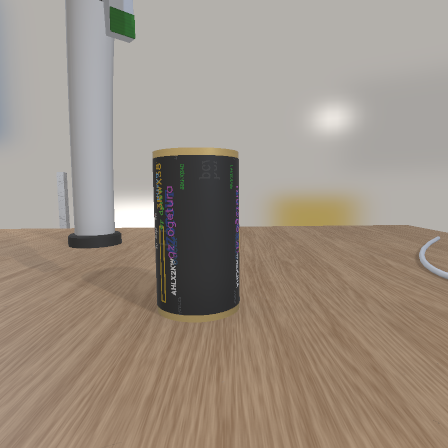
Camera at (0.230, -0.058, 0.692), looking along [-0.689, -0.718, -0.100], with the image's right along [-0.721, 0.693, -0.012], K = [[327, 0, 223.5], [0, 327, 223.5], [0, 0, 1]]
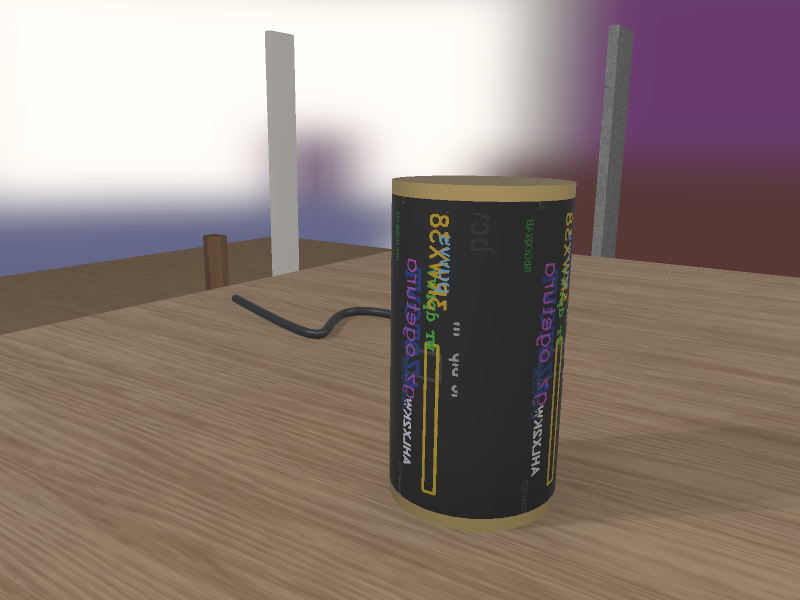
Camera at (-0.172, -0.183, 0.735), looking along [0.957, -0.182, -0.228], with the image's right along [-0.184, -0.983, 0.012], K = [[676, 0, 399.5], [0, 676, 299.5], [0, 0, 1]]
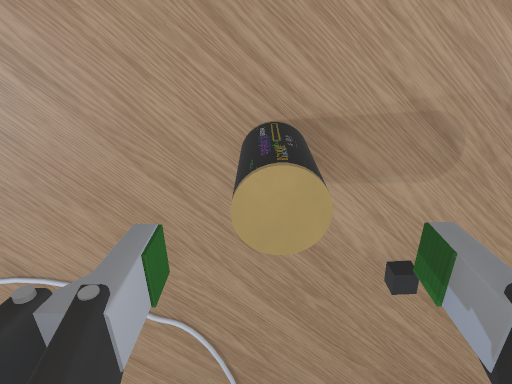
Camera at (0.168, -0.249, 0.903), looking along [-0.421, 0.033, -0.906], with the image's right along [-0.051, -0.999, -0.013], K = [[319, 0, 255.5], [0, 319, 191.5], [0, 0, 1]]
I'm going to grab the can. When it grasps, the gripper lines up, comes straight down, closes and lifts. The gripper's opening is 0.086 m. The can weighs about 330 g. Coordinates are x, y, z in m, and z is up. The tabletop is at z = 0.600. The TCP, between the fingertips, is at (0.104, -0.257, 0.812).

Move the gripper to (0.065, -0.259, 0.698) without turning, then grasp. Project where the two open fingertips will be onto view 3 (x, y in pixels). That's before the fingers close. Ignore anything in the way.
(220, 200) and (340, 199)

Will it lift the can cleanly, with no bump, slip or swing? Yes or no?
Yes
